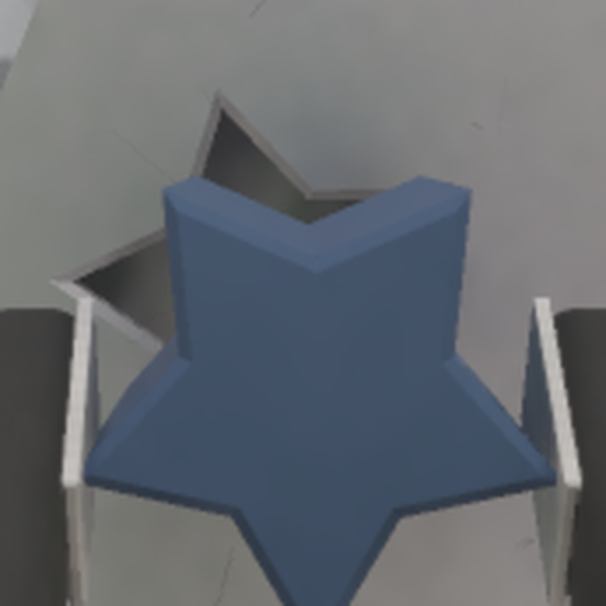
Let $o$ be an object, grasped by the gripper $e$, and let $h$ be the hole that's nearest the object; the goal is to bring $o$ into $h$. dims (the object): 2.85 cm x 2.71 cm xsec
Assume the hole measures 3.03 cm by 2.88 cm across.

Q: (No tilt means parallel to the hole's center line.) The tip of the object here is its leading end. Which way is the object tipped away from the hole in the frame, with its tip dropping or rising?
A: dropping
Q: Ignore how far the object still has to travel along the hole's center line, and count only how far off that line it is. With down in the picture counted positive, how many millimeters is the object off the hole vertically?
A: 1.7 mm
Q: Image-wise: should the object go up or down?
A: Up
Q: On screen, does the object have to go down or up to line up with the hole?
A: Up
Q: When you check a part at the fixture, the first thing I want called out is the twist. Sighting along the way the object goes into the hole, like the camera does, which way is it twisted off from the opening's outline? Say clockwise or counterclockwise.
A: counterclockwise
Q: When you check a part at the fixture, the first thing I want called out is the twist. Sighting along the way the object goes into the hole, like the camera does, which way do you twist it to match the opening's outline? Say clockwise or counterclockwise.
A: clockwise
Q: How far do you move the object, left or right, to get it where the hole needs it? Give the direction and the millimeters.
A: 3.3 mm left
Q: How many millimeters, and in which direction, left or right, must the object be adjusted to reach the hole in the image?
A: 3.3 mm, left
